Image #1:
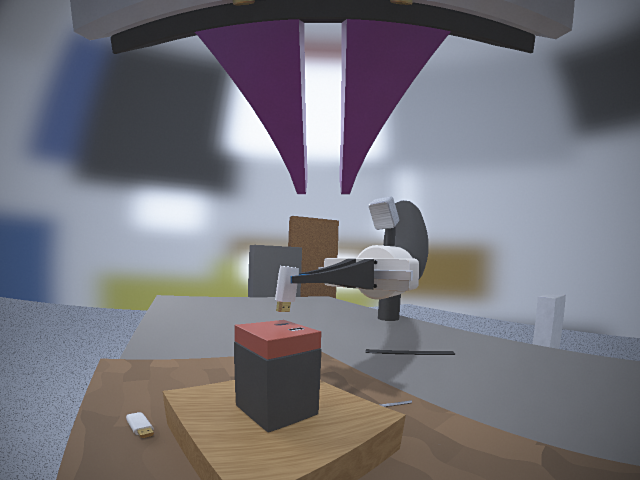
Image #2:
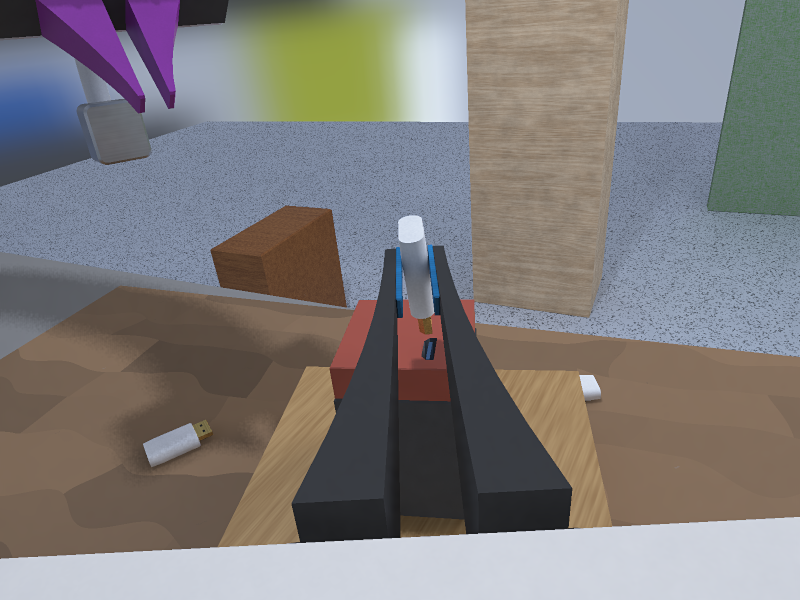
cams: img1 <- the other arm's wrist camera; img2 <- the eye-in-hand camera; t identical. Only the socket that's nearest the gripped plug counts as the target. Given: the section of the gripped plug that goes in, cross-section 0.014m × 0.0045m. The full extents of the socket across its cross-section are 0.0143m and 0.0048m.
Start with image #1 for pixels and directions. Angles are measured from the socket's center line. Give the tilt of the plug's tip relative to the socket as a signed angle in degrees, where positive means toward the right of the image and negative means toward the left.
-6°

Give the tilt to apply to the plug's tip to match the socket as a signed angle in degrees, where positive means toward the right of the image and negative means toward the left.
+6°

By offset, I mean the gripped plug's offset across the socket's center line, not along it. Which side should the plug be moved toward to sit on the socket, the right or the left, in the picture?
left

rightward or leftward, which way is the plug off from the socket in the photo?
rightward

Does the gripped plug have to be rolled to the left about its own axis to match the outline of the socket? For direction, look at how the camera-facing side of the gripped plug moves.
yes

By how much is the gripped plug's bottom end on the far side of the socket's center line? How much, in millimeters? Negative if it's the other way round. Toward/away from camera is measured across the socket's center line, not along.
-0.1
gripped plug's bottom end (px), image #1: (283, 311)
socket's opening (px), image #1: (282, 324)
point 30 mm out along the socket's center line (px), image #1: (283, 289)
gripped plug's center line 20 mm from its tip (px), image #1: (286, 288)
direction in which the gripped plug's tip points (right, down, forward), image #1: [-0.14, 0.99, -0.08]
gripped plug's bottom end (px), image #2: (425, 323)
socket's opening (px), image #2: (429, 348)
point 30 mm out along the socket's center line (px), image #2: (423, 276)
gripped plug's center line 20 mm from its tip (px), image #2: (418, 276)
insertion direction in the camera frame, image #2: [0.09, 0.87, 0.48]
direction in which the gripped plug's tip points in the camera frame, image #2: [0.15, 0.82, 0.55]
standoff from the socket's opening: 11.4 mm
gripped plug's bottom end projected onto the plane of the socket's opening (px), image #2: (427, 349)
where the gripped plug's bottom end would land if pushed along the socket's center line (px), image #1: (283, 324)

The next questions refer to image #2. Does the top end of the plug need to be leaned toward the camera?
No

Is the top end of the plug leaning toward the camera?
Yes
